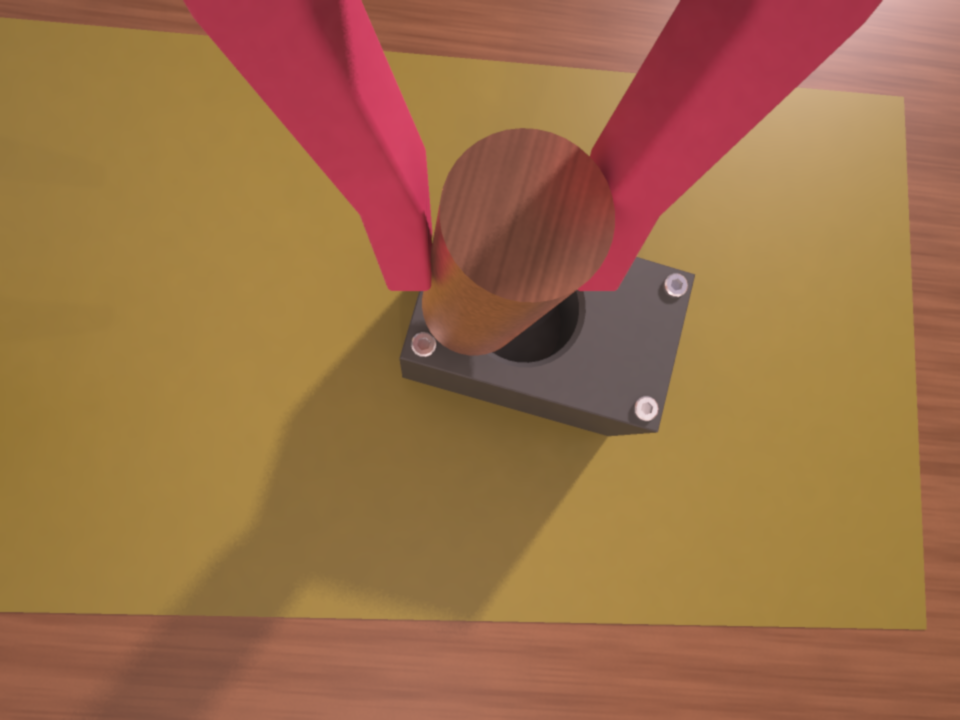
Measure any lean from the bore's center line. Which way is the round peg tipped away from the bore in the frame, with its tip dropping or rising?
rising
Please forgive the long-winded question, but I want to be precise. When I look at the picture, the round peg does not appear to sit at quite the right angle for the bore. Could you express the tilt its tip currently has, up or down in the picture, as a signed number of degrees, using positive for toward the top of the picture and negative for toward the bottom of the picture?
+2°
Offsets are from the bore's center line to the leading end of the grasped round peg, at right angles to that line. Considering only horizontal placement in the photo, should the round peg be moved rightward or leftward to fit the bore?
It should be moved rightward.
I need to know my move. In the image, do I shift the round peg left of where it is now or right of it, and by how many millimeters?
Right of it, 15.8 mm
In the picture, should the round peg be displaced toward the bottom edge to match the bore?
No
